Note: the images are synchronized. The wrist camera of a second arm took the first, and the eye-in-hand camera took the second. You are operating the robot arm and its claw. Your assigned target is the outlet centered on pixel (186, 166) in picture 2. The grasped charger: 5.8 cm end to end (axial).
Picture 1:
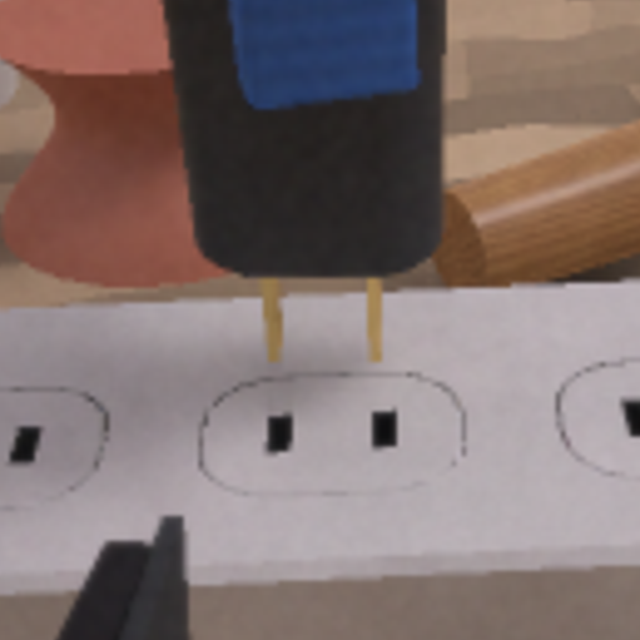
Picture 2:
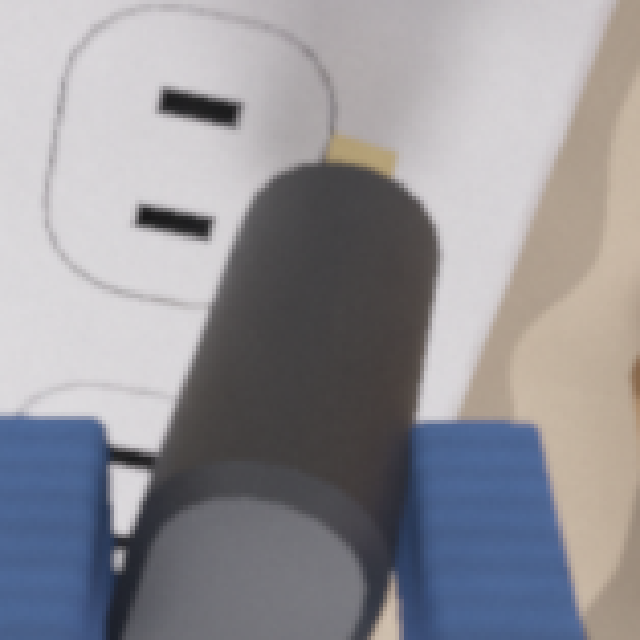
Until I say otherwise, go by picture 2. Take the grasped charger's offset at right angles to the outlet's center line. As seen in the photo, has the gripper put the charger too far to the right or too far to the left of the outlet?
It has put it too far to the right.

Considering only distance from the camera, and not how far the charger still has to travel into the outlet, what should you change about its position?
Move it closer to the camera

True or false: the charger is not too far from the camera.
False

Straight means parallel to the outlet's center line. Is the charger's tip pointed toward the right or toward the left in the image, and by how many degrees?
Toward the right, 9.5°

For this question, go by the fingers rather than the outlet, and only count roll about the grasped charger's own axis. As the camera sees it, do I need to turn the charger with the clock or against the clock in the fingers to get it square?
against
